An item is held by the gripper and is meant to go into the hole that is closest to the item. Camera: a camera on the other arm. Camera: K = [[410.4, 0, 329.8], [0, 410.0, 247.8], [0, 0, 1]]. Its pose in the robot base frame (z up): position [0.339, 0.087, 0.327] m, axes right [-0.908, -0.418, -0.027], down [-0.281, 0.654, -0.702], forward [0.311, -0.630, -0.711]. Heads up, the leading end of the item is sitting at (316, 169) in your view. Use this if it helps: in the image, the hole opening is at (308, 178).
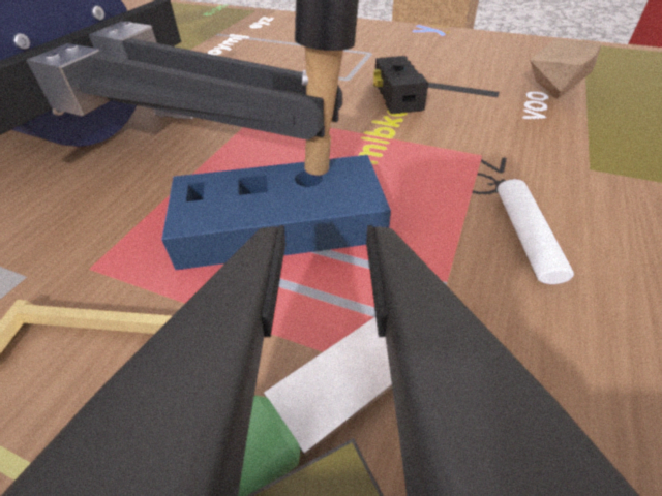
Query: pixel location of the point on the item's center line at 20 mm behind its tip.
(320, 113)
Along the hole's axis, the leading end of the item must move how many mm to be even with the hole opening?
0.7 mm
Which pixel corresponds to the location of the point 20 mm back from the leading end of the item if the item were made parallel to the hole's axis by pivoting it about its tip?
(313, 115)
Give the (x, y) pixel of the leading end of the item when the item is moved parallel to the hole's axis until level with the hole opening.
(316, 170)
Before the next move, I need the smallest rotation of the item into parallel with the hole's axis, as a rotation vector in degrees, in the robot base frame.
[-7, 4, 0]
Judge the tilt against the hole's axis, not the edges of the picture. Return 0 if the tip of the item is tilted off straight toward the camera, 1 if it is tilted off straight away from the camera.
0
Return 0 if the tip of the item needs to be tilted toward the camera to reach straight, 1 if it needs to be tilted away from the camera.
1
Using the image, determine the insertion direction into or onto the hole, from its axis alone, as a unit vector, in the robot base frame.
[0.00, 0.00, -1.00]
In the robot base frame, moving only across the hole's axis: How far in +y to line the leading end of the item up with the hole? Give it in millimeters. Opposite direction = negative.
5.1
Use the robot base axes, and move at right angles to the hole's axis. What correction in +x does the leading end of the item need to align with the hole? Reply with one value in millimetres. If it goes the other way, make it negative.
0.5
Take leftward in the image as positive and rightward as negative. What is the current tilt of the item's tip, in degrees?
6.3°
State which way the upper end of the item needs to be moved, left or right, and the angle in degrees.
Left, 6.3 degrees
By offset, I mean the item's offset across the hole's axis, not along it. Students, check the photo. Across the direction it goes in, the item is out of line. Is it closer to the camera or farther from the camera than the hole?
Farther
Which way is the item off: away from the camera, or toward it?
away
